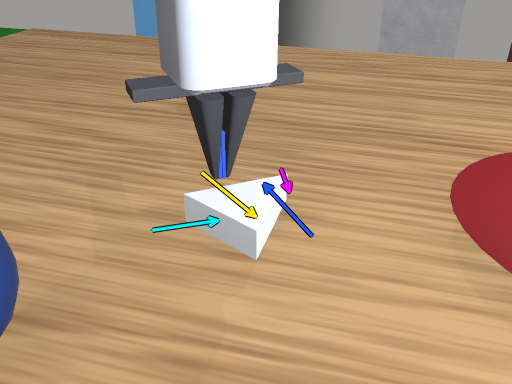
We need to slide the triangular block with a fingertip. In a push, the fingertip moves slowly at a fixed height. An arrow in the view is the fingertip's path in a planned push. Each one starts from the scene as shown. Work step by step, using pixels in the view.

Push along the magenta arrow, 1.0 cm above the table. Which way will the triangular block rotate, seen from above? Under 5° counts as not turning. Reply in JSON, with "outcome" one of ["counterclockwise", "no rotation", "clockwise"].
Center of mass: [243, 211]
Path: [281, 169] to [289, 191]
Looking along the push, its line passes 2.6 cm left of the center of mass.
Pushing on the left turns it clockwise.
Answer: {"outcome": "clockwise"}

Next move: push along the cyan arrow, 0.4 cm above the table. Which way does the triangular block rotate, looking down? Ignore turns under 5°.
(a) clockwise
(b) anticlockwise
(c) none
Center of mass: [243, 211]
Path: [153, 230] to [217, 220]
Looking along the push, its line passes 0.1 cm left of the center of mass.
The fingertip meets that side 32° from head-on, so it slides along it, and the force ends up left of the center of mass.
That turns it clockwise.
Answer: a
